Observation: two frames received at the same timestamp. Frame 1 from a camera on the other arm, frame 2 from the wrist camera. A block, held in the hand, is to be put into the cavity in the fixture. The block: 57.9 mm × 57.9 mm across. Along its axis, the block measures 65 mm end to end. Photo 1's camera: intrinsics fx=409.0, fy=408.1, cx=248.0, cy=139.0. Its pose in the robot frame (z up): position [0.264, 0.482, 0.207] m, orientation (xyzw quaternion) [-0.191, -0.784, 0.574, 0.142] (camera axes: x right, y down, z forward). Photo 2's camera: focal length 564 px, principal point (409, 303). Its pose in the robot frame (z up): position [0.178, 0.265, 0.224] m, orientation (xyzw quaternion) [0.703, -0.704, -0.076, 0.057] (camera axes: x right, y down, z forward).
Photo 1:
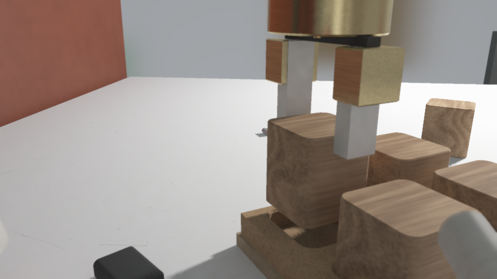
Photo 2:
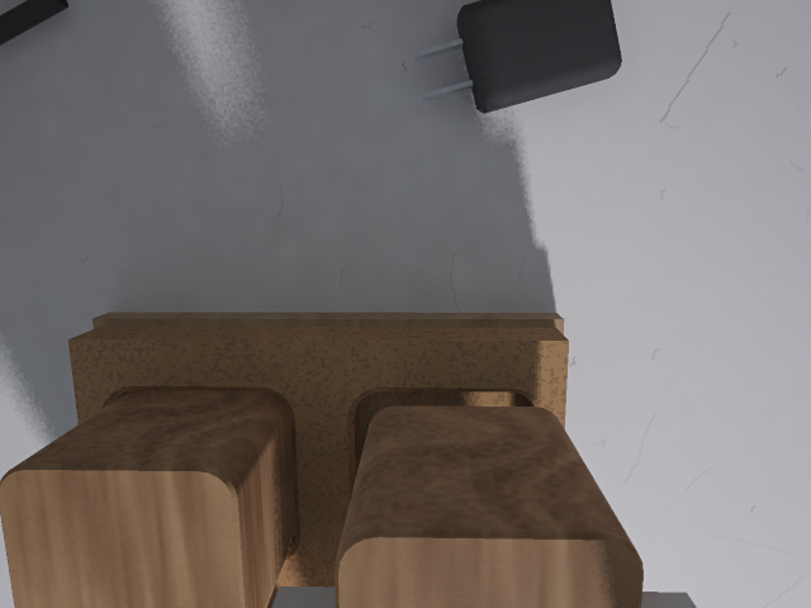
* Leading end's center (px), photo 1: (313, 205)
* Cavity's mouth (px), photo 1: (317, 220)
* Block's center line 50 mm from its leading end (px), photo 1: (317, 143)
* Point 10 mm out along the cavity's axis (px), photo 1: (318, 208)
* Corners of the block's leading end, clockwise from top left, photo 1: (263, 198), (320, 185), (367, 213), (304, 231)
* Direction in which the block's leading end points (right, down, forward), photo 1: [0.00, 0.95, 0.30]
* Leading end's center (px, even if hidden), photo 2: (463, 494)
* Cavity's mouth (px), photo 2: (445, 480)
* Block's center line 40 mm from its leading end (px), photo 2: (474, 582)
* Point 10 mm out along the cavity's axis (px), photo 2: (446, 496)
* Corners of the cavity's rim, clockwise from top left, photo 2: (352, 393), (540, 394), (533, 562), (356, 560)
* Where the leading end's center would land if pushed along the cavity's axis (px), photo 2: (461, 478)
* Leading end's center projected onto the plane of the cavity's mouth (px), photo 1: (312, 217)
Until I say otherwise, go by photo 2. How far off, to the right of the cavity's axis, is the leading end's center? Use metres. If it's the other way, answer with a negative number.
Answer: 0.0054
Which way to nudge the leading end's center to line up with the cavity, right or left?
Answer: Left
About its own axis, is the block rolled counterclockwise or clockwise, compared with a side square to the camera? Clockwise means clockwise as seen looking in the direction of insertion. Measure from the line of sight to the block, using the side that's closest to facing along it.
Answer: Clockwise
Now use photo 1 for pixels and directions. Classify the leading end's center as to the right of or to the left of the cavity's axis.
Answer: Left
